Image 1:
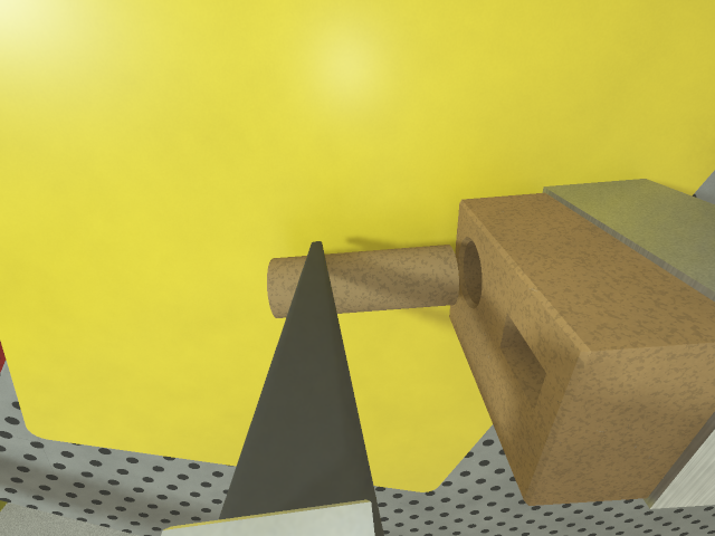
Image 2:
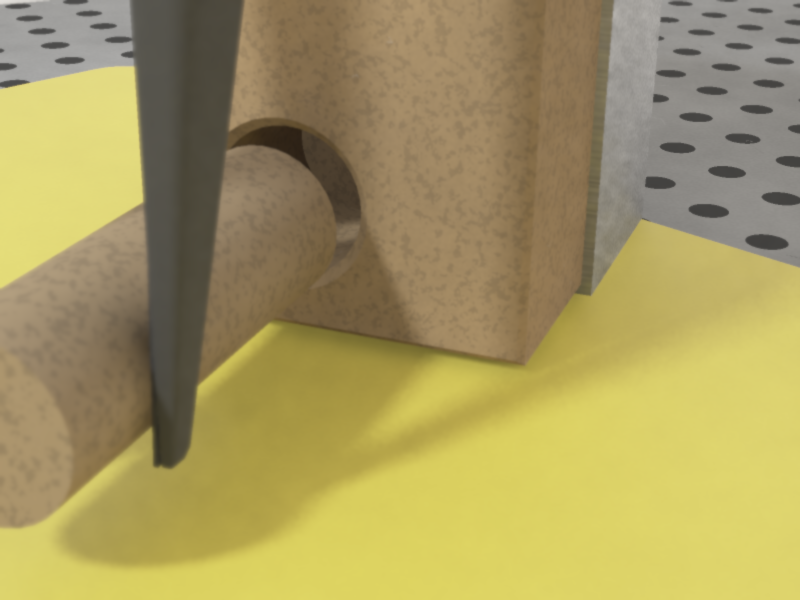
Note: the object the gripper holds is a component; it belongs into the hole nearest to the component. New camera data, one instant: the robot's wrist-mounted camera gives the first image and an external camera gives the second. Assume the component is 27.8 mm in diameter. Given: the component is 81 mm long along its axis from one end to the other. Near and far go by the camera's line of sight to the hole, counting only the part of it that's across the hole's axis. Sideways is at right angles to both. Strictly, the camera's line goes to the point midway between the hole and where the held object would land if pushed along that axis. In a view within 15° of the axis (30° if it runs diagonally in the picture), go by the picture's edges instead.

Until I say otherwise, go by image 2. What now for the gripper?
It's lined up and straight, so guide it straight in.
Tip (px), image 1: (450, 274)
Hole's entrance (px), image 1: (469, 272)
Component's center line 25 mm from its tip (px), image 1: (395, 278)
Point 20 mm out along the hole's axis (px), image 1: (425, 276)
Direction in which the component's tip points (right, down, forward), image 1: [1.00, -0.08, -0.01]
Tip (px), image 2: (264, 222)
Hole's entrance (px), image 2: (283, 205)
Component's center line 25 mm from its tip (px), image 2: (194, 273)
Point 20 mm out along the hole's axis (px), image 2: (231, 243)
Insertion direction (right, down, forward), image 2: [0.36, -0.38, 0.85]
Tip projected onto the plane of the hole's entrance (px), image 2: (285, 206)
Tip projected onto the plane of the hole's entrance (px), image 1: (468, 273)
